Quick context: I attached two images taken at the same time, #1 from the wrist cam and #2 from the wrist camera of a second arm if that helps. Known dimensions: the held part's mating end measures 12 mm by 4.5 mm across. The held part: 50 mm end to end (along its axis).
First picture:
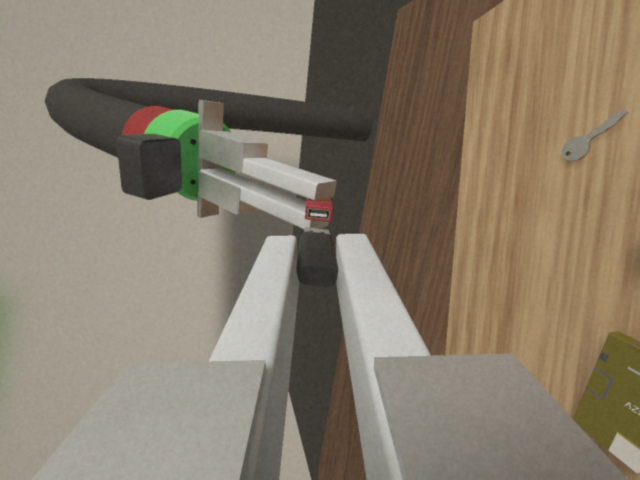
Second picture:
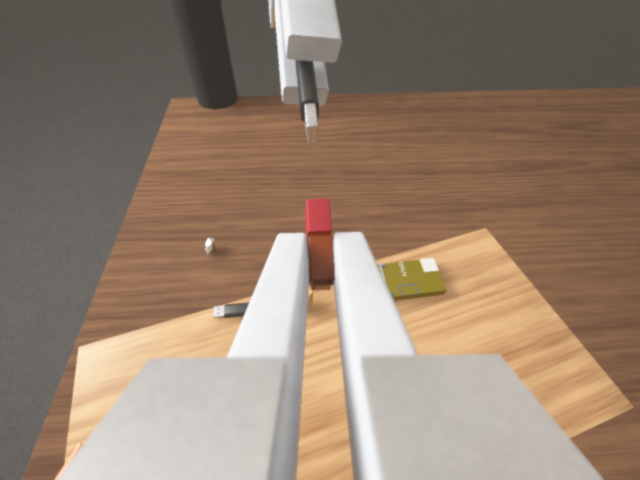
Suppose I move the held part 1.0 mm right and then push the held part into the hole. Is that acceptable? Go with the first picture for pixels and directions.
No. Swing the held part's rear end 2 degrees farther from the camera, pivoting on its tip. Twist it 2 degrees counterclockwise, as seen from its rear end. Then make that move, and push it straight in.

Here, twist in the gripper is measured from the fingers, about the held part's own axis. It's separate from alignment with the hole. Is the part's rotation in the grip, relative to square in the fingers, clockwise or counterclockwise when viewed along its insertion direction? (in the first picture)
Clockwise
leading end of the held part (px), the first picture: (316, 232)
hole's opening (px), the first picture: (318, 213)
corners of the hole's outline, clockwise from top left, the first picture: (308, 208), (329, 210), (328, 218), (307, 216)
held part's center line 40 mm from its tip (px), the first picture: (317, 264)
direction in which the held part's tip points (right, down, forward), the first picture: [-0.01, -0.30, 0.95]
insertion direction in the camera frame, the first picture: [0.01, -0.34, 0.94]
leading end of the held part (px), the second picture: (312, 135)
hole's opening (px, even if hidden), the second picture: (316, 207)
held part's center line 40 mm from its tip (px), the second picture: (304, 65)
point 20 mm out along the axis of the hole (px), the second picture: (313, 163)
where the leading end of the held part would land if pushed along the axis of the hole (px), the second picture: (317, 206)
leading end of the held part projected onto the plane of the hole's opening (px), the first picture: (316, 214)
